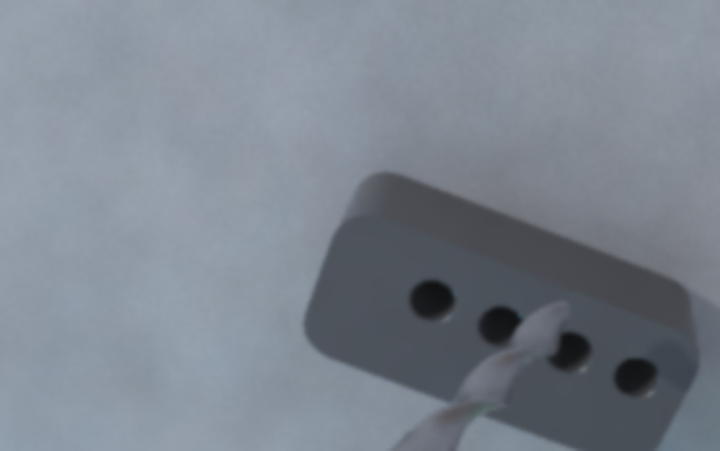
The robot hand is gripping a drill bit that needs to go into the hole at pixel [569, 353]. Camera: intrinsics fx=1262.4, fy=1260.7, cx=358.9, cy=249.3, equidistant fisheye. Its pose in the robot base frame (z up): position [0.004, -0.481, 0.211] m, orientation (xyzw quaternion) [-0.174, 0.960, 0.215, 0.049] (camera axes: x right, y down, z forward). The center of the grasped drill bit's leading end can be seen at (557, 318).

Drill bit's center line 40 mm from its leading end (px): (442, 435)
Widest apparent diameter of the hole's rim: 45 px
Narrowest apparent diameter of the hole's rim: 39 px
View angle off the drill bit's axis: 33°
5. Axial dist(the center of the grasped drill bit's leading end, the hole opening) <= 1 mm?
No
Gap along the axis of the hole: 10 mm
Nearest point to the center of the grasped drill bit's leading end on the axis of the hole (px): (568, 381)
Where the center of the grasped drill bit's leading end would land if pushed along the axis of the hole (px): (559, 292)
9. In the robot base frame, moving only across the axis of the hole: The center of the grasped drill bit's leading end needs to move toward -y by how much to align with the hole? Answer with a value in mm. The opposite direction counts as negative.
-10
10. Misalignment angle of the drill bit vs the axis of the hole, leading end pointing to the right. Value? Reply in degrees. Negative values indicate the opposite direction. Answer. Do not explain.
21
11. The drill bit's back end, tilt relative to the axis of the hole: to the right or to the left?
Left
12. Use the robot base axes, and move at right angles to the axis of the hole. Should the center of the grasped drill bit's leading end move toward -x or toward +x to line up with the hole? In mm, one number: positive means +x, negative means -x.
-6
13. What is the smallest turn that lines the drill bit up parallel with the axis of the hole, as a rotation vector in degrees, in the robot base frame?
[7, -20, 0]
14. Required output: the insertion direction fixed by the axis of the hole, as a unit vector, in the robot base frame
[0.00, 0.00, -1.00]
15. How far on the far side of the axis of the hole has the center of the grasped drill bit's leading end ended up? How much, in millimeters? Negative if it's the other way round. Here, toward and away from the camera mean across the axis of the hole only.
-11
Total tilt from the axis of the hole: 21°
